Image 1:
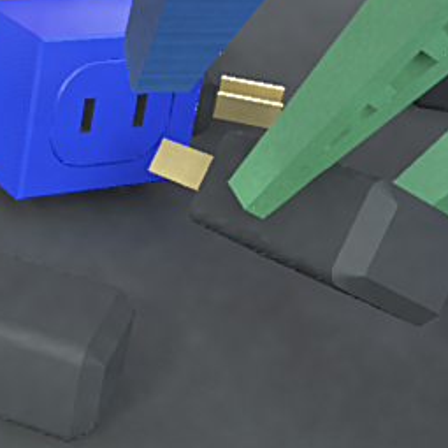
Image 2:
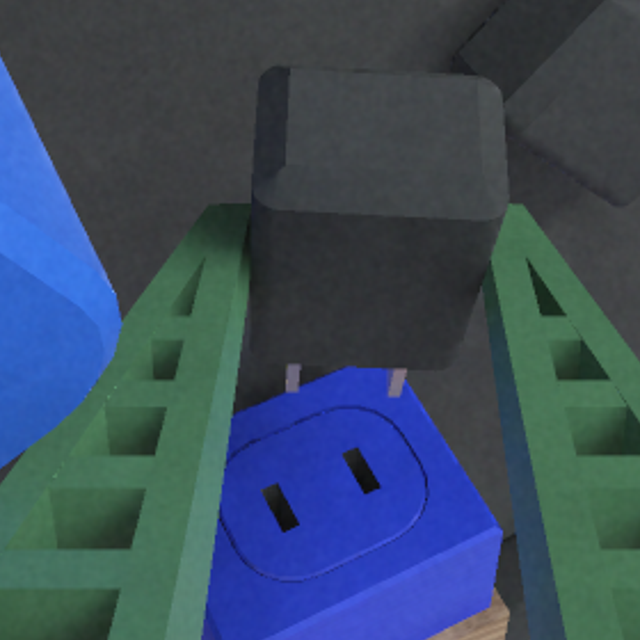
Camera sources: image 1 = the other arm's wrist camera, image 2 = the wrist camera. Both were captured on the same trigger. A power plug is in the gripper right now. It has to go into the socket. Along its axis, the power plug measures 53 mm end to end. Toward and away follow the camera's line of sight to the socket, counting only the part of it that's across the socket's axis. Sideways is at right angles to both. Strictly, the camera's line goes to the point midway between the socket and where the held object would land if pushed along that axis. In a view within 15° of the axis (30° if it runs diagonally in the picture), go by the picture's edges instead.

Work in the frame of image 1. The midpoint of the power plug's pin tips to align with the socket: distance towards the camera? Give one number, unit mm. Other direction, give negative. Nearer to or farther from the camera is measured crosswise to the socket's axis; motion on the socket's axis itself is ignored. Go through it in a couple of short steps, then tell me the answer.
Image 1: leading end at (182, 167), socket at (114, 112)
Image 2: leading end at (343, 372), socket at (321, 488)
Let g be the gap along the axis, d the offset away from image 1's camera, and s the offset downward in image 1
s ≈ 1.4 mm
In image 1 it looks 15.6 mm out along the axis: 0.67 g + 0.74 d = 15.6
In image 2 it looks 3.5 mm across the axis (right is positive): -0.99 d + 0.15 s = 3.5
Solving: g = 27.0 mm, d = -3.3 mm
=> -3.3
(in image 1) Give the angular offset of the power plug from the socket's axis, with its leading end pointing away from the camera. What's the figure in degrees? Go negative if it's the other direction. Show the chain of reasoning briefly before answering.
If it were straight, the power plug would be seen about 46° from end-on
It's seen about 41° from end-on
Its back end leans 46 - 41 = 5° nearer to the camera, so its leading end points further from the camera
=> +5
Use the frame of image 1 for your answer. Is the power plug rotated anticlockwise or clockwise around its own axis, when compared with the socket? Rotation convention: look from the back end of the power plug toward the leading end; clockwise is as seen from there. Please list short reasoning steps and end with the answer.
Across its leading end, its midline runs from (174, 183) to (189, 152)
Matched to the socket, that would run from (181, 184) to (183, 151)
So it's rolled about 27° clockwise
=> clockwise
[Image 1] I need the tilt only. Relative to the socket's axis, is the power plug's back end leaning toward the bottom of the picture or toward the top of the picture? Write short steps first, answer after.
Leading end at (182, 167)
50 mm back along its center line: (403, 255)
If it were straight, that would be at (393, 311)
The difference has a component of 52.2 px toward the top of the picture
At about 6.98 px/mm, that's 52.2 / 6.98 = 7.5 mm
Its back end leans asin(7.5 / 50) = 9° that way, so its leading end points toward the bottom of the picture
=> up
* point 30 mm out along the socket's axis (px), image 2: (314, 366)
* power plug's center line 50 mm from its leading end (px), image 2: (381, 138)
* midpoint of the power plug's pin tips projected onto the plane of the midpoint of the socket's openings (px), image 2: (345, 481)
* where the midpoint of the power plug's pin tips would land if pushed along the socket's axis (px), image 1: (99, 111)
